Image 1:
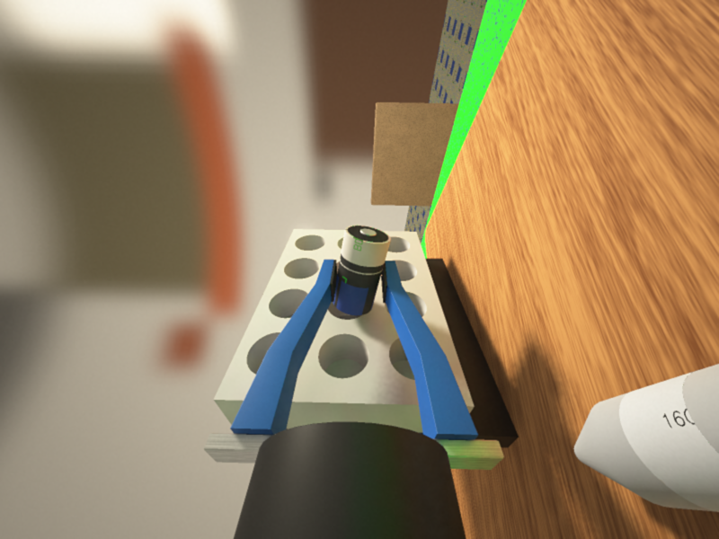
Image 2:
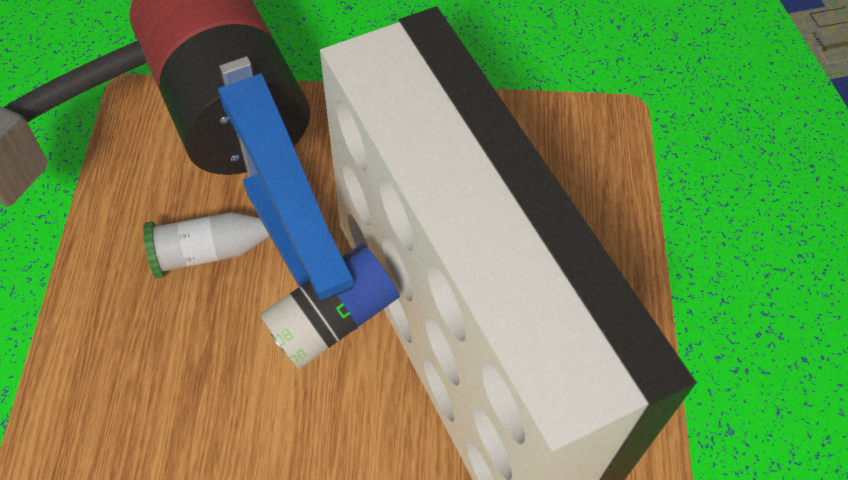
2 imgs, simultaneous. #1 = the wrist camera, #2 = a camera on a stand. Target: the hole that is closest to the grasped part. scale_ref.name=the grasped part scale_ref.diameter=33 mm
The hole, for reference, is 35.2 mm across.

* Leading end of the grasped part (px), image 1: (352, 302)
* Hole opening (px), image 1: (347, 303)
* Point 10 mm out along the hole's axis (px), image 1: (347, 295)
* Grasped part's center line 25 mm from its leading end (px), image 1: (358, 276)
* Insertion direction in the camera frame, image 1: [-0.01, 0.79, 0.61]
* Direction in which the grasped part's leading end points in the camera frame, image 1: [-0.19, 0.86, 0.47]
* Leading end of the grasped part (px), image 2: (381, 269)
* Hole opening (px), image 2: (396, 268)
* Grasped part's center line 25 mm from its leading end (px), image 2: (339, 299)
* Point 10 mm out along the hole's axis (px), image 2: (378, 276)
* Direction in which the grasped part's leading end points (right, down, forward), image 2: [0.81, -0.57, 0.15]
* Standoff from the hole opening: 6.4 mm
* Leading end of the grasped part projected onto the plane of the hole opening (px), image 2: (392, 265)
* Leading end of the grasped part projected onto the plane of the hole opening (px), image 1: (352, 308)

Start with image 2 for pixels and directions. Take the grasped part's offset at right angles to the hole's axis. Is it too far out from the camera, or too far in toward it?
Too far out from the camera, 6.1 mm.

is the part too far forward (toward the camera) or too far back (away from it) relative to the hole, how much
too far back, 6.1 mm

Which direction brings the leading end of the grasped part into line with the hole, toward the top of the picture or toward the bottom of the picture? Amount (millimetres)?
Down, 2.3 mm

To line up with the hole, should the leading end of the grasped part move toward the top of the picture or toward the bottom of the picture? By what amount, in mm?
Down, 2.3 mm

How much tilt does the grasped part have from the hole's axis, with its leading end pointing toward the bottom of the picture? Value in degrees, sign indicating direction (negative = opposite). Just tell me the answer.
-13

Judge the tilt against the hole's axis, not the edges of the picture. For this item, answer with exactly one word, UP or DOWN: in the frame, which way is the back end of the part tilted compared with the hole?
DOWN

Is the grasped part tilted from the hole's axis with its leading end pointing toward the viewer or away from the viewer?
Toward

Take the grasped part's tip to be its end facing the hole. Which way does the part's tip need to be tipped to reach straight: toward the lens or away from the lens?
Away from the lens, by 5°.

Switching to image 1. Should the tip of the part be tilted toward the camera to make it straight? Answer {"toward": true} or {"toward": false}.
{"toward": false}

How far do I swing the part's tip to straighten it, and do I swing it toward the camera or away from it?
8°, away from the camera
